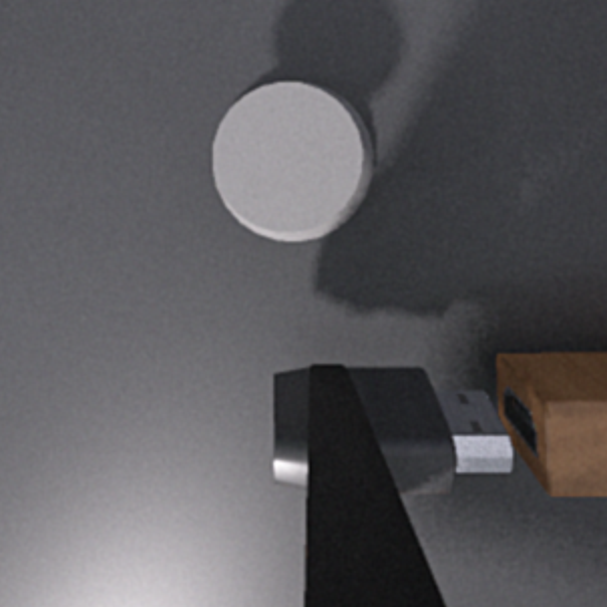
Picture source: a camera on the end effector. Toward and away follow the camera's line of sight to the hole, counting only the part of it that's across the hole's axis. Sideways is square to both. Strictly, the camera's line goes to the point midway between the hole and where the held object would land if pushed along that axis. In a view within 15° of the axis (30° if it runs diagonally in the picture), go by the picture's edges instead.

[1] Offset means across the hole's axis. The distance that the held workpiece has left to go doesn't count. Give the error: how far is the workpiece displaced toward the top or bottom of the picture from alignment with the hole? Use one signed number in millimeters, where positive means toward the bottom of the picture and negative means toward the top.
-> +1.1 mm

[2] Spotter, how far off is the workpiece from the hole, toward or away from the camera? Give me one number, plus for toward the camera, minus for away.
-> +2.8 mm

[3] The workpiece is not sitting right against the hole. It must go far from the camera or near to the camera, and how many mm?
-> Far from the camera, by 2.8 mm.

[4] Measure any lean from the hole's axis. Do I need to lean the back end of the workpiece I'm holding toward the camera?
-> No.

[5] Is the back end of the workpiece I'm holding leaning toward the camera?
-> Yes.

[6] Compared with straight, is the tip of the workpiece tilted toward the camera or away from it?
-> The tip is tilted 6° away from the camera.

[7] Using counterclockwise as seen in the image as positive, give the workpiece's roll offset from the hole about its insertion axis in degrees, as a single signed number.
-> -18

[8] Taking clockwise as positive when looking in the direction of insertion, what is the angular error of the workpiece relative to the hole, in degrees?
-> 18°
